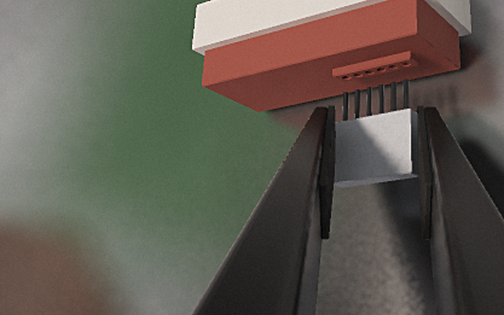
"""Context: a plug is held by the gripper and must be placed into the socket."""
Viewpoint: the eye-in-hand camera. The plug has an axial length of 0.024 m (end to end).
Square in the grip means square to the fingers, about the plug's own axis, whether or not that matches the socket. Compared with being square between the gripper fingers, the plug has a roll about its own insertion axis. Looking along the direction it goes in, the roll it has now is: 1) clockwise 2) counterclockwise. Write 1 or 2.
2
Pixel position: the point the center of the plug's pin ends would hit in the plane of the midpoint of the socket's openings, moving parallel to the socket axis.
(375, 71)
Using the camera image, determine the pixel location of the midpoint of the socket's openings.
(375, 71)
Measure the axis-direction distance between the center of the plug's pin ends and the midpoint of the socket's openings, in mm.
4.3
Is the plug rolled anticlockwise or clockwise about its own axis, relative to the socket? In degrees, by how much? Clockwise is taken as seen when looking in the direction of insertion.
0°
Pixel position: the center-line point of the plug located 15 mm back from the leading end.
(375, 143)
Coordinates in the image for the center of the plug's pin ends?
(375, 86)
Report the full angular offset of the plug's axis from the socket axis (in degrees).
0
